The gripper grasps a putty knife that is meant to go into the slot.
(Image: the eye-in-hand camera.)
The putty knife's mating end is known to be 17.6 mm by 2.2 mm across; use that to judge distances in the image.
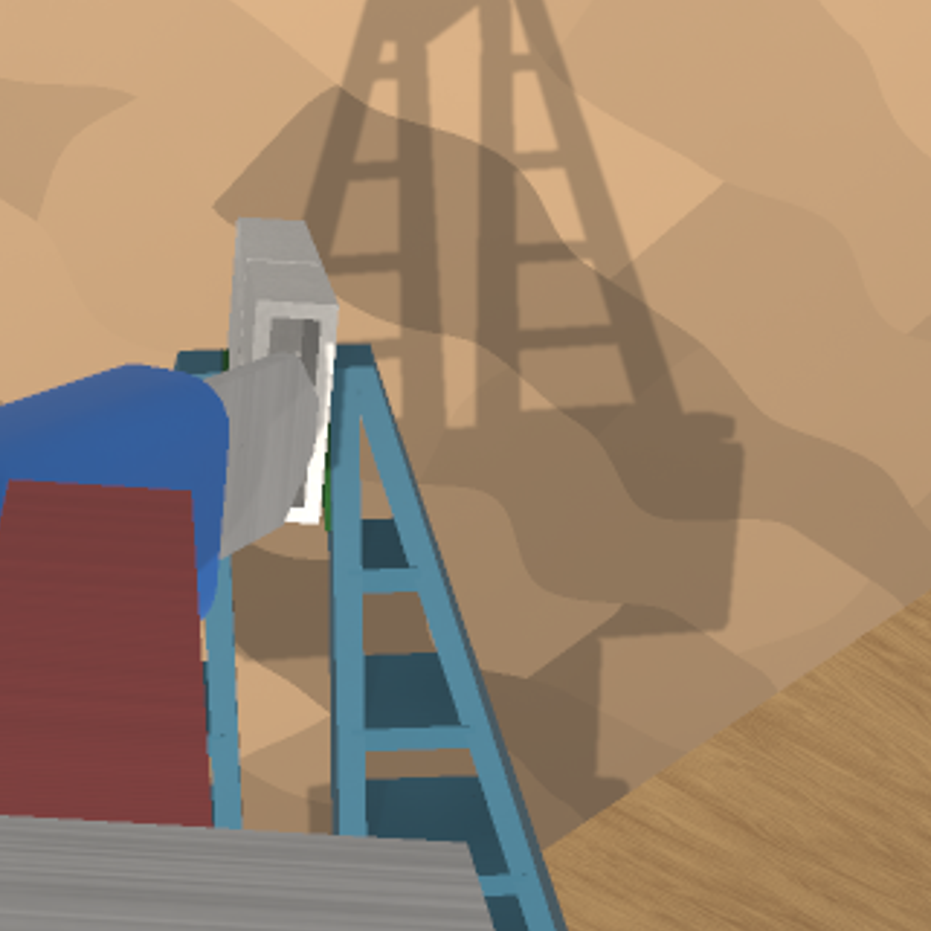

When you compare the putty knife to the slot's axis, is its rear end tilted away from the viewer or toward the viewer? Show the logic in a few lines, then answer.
Tip at (312, 424)
20 mm back along its center line: (230, 462)
If it were straight, that would be at (327, 481)
The difference has a component of 35.5 px toward the viewer
At about 10.1 px/mm, that's 35.5 / 10.1 = 3.5 mm
Its rear end leans asin(3.5 / 20) = 10° that way, so its tip points away from the viewer
Answer: Toward

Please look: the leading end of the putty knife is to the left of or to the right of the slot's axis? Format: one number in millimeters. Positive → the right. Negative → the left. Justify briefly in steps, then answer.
Tip at (312, 424), slot at (288, 413)
Gap along the axis ≈ 5.6 mm
Pushed straight in, it lands at (308, 410)
Its miss has a component of 20.1 px to the right
Scale that way ≈ 9.45 px/mm
Offset = 20.1 / 9.45 = 2.1 mm
Answer: 2.1

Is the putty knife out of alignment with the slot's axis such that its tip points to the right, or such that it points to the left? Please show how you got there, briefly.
Tip at (312, 424)
20 mm back along its center line: (230, 462)
If it were straight, that would be at (327, 481)
The difference has a component of 89.8 px to the left
At about 10.56 px/mm, that's 89.8 / 10.56 = 8.5 mm
Its rear end leans asin(8.5 / 20) = 25° that way, so its tip points to the right
Answer: Right

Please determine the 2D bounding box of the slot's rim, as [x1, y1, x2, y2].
[255, 317, 321, 507]

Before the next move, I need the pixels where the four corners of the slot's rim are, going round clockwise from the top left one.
(271, 317), (321, 320), (304, 507), (255, 504)

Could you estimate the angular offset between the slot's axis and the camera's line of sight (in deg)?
16 degrees
